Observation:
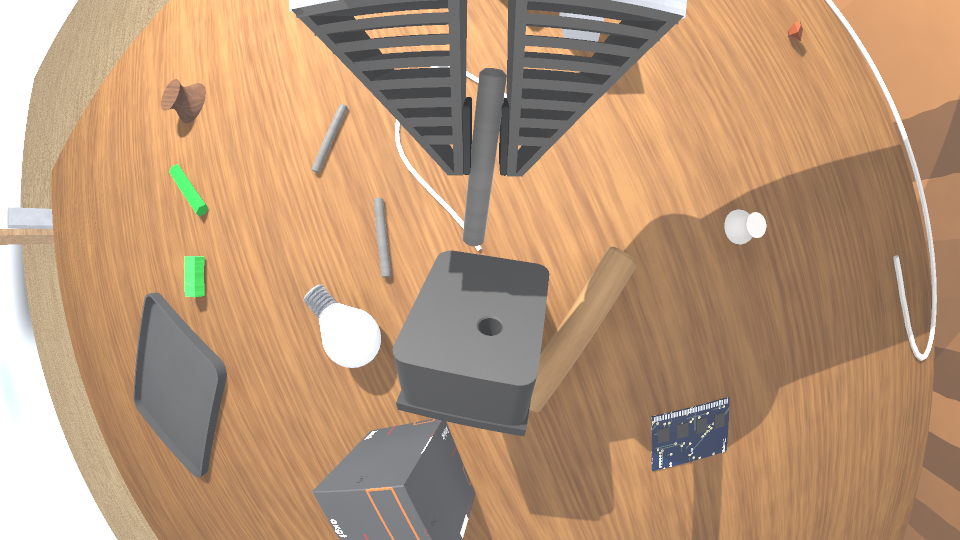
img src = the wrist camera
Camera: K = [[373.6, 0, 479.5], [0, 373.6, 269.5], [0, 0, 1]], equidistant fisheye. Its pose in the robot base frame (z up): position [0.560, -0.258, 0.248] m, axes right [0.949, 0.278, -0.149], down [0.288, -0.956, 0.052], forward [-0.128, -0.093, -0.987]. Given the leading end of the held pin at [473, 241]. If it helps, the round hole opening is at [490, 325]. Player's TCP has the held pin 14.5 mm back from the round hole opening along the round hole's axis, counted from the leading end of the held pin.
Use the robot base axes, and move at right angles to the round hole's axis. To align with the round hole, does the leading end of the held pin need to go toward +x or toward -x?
+x
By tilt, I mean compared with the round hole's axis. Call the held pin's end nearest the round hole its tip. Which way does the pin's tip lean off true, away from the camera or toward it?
Away
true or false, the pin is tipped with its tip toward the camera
false
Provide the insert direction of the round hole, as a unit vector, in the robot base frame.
[0.11, -0.81, -0.57]
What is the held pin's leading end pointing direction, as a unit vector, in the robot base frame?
[0.03, -0.80, -0.60]
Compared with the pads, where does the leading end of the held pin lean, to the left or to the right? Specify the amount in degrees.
left, 5°
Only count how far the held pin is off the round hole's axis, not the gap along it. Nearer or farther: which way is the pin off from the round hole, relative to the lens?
Farther
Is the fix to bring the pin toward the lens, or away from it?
Toward the lens, 20 mm.
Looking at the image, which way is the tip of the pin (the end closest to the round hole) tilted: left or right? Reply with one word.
left
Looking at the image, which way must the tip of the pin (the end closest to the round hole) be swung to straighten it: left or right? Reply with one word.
right
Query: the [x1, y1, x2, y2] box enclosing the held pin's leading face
[465, 237, 480, 246]
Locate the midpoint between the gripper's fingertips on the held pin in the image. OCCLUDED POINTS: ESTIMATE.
[485, 166]
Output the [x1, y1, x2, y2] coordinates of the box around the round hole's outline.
[478, 317, 502, 334]
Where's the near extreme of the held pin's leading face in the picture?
[472, 246]
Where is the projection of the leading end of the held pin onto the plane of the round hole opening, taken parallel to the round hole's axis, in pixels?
[472, 279]
